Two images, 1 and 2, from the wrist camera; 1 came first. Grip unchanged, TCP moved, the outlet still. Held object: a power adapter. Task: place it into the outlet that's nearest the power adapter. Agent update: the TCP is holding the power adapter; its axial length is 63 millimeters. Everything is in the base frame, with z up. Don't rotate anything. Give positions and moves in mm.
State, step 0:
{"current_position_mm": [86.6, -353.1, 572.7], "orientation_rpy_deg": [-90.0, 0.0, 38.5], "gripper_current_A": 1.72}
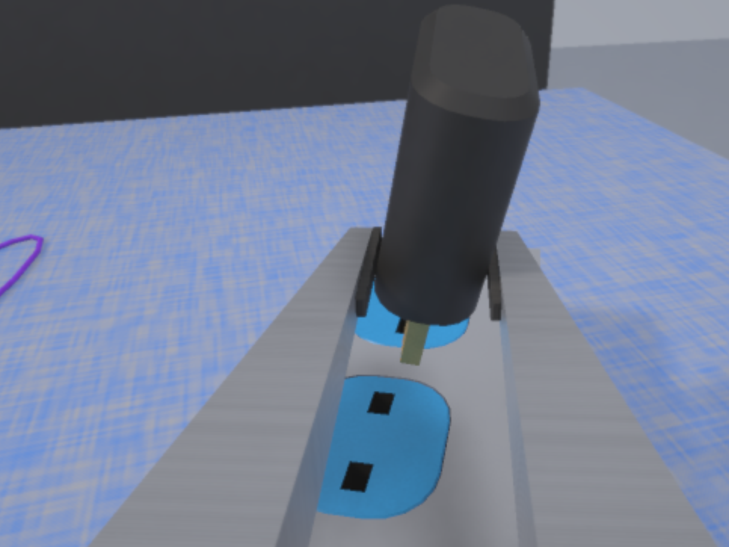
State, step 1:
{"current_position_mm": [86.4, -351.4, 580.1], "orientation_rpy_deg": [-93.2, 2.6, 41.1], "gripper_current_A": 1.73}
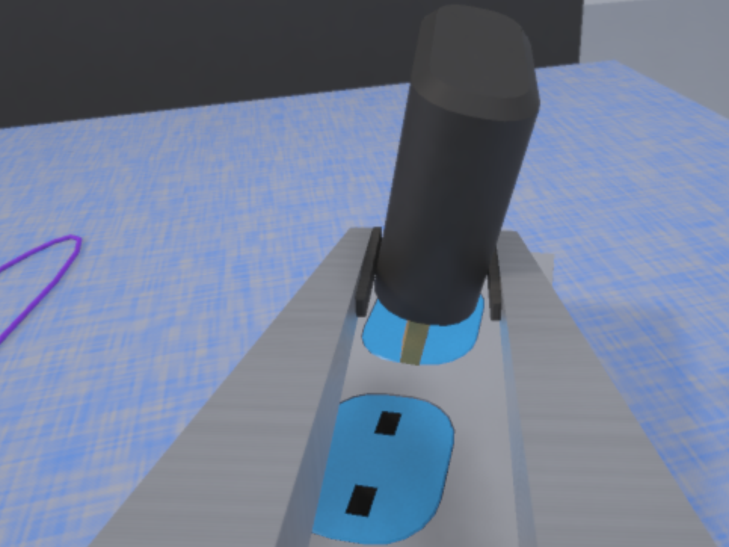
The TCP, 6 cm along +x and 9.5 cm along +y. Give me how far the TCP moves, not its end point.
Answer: [60.0, 95.0, 0.0]
